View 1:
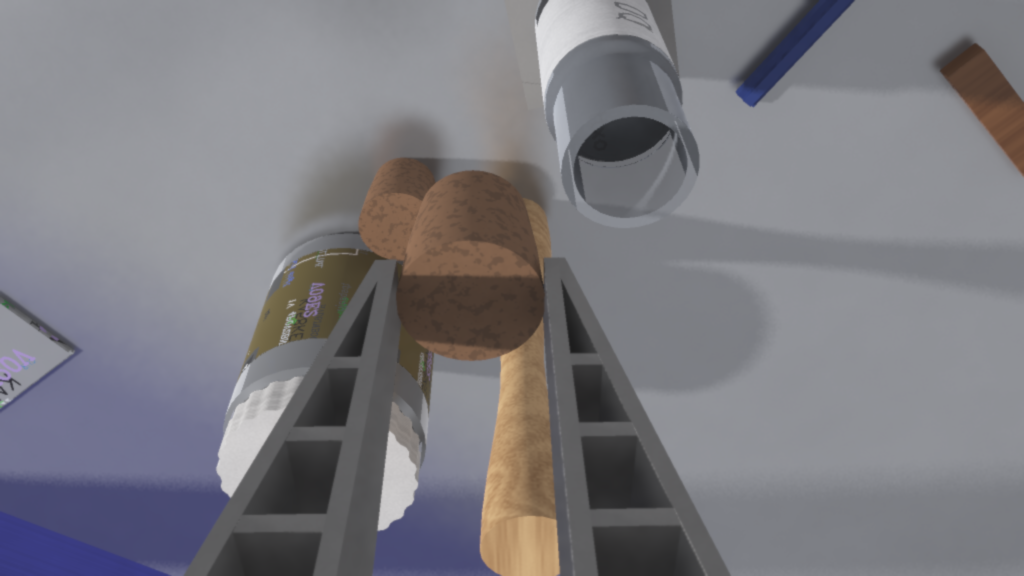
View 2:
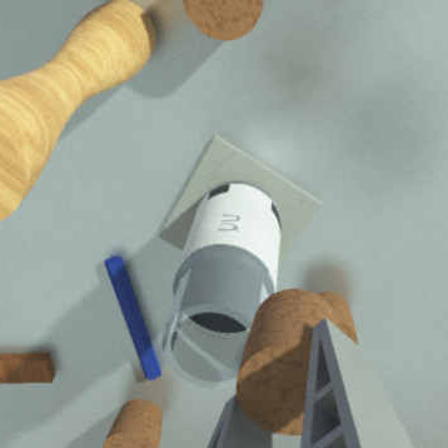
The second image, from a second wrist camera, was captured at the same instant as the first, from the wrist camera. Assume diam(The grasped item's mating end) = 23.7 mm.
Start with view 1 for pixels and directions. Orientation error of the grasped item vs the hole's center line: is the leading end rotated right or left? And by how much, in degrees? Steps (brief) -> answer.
Leading end at [473, 218]
20 mm back along its center line: [471, 277]
If it were straight, that would be at [471, 277]
The difference has a component of 0.0 px left
At about 5.71 px/mm, that's 0.0 / 5.71 = 0.0 mm
Its back end leans asin(0.0 / 20) = 0° that way
Answer: 0°

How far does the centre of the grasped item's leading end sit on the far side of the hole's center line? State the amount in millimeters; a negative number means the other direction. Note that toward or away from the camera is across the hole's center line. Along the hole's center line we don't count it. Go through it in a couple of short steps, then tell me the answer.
View 1: leading end at [473, 218], hole at [630, 169]
View 2: leading end at [295, 325], hole at [212, 348]
Let g be the gap along the axis, d the offset away from view 1's camera, and s the offset to the right in view 1
s ≈ -32.8 mm
In view 1 it looks 0.9 mm out along the axis: 0.49 g + 0.86 d + 0.15 s = 0.9
In view 2 it looks -9.9 mm out along the axis: 0.56 g - 0.33 d + 0.76 s = -9.9
Solving: g = 23.1 mm, d = -6.4 mm
Answer: -6.4

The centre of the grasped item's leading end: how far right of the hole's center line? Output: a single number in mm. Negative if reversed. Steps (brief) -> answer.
Leading end at [473, 218], hole at [630, 169]
Gap along the axis ≈ 23.1 mm
Pushed straight in, it lands at [475, 161]
Its miss has a component of 152.9 px left
Scale that way ≈ 4.67 px/mm
Offset = 152.9 / 4.67 = 32.7 mm
Answer: -32.7

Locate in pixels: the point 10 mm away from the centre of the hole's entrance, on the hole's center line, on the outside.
[636, 192]

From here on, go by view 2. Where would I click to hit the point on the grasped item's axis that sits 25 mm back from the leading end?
[293, 384]

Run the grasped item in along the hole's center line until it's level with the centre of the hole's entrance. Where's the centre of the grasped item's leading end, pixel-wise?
[296, 281]
